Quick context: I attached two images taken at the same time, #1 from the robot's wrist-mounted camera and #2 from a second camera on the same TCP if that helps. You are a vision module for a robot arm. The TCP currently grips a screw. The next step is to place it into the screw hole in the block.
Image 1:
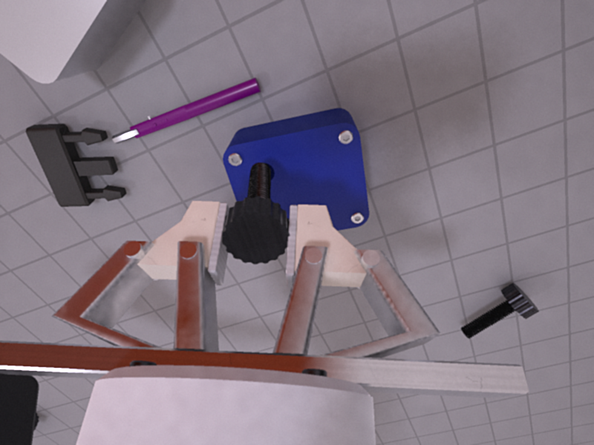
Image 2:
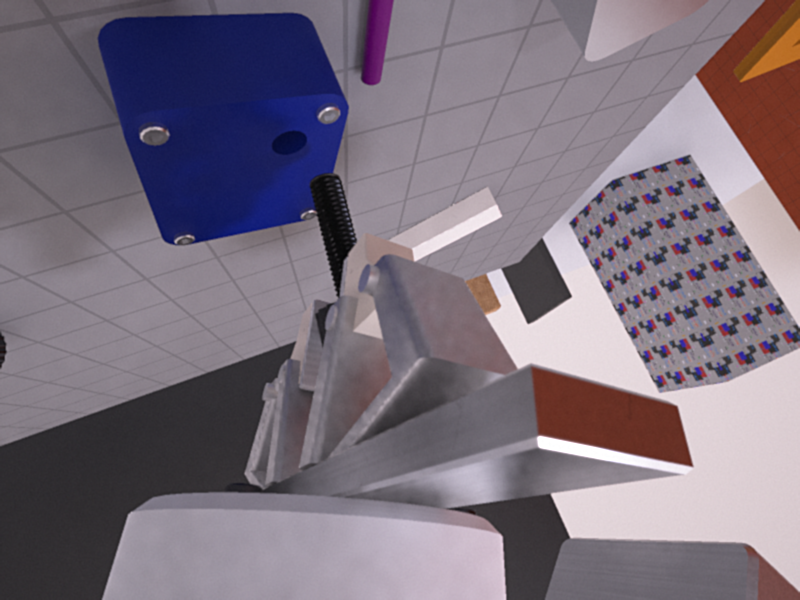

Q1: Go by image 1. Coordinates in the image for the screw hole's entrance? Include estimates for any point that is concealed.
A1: (263, 172)
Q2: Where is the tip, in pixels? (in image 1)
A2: (260, 171)
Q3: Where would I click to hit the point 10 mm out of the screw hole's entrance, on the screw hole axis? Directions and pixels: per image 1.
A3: (261, 183)
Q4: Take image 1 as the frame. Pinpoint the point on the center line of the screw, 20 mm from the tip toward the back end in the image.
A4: (258, 200)
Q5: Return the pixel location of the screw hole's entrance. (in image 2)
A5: (289, 143)
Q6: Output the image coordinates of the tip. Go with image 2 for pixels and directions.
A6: (324, 181)
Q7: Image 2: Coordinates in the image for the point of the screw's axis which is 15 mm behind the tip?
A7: (339, 236)
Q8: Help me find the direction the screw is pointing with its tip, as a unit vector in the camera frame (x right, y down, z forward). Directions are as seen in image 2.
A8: [-0.26, -0.94, 0.24]
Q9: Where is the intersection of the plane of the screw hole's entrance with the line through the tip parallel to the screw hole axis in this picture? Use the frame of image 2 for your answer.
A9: (310, 143)
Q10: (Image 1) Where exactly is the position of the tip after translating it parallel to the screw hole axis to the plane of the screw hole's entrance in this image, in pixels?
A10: (263, 160)
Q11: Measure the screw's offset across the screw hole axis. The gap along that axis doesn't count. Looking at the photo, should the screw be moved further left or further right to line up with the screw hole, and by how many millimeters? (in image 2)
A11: Further left, 4.6 mm
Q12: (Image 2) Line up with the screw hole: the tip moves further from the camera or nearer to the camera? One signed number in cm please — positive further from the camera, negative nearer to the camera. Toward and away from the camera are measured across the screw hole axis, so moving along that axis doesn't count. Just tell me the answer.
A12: -0.29
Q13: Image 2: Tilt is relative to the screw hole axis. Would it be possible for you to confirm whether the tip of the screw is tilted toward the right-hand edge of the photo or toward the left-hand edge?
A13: It is tilted toward the right-hand edge.
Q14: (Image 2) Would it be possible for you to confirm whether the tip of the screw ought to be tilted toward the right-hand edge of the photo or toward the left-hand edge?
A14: It ought to be tilted toward the left-hand edge.
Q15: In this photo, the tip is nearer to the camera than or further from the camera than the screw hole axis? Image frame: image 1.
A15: nearer
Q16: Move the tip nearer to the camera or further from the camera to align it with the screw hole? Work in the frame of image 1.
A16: further
